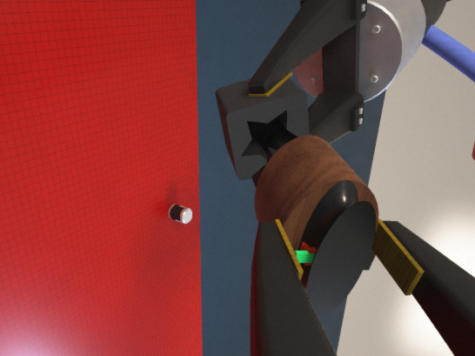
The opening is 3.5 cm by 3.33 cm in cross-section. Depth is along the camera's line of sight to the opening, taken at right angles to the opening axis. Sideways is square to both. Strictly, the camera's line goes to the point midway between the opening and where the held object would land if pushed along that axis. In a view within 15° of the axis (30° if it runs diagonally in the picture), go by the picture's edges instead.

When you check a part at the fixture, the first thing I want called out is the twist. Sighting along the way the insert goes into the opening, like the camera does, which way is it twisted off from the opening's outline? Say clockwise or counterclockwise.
clockwise

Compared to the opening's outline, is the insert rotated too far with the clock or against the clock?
with

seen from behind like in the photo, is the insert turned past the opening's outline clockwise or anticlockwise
clockwise

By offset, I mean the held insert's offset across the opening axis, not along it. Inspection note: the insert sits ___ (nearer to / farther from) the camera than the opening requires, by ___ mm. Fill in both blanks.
Farther from, 6.5 mm

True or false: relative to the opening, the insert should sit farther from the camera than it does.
False
